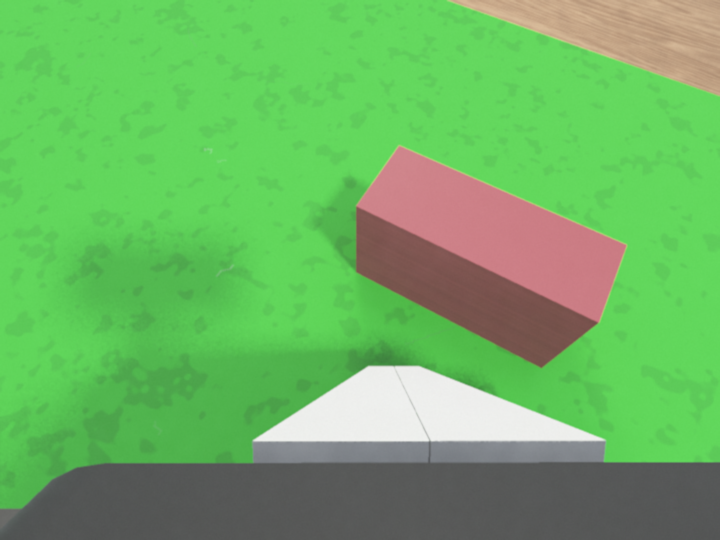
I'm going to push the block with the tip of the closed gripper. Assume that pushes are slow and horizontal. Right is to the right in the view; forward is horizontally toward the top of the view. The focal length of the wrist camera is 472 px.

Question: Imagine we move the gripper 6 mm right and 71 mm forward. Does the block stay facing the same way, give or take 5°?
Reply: No.

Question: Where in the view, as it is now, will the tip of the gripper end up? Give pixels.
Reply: (405, 180)

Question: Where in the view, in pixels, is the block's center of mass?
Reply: (472, 260)

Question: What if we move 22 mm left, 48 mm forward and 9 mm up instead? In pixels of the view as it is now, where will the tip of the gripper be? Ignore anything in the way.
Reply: (313, 225)

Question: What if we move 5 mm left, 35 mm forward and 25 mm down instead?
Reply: (369, 310)
